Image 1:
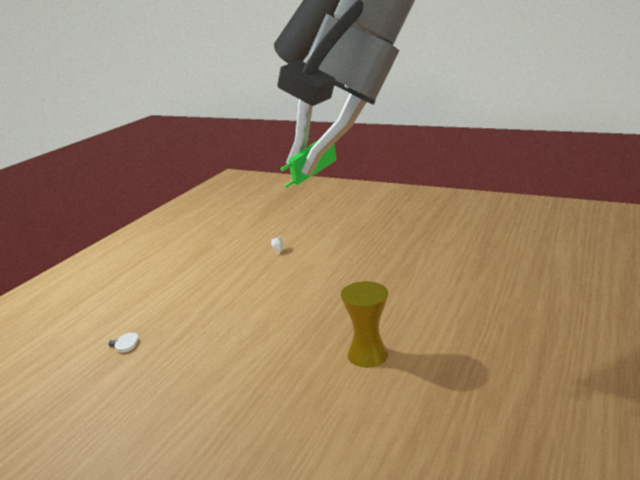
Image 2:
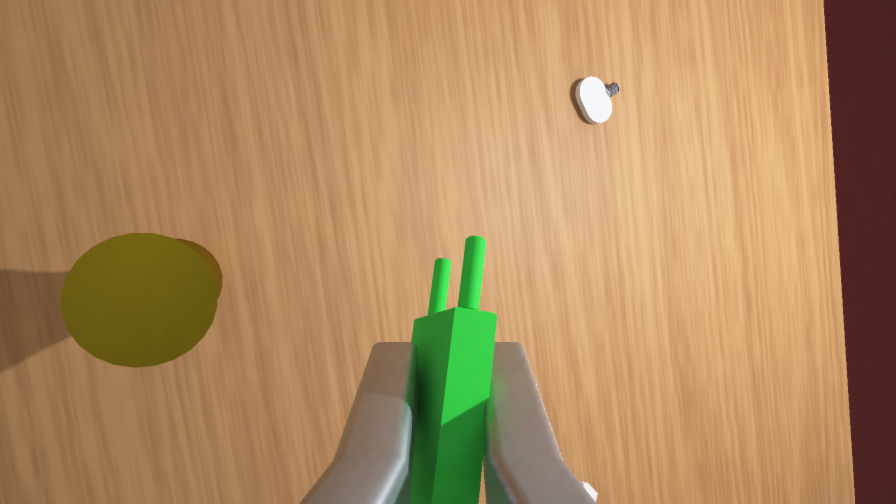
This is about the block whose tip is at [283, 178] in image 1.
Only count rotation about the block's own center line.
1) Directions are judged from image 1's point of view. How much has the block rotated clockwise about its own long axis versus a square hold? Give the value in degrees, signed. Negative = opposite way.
-16.2

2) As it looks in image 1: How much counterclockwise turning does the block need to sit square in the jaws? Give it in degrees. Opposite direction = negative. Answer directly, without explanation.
-16.2

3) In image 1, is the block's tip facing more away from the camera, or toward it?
Toward
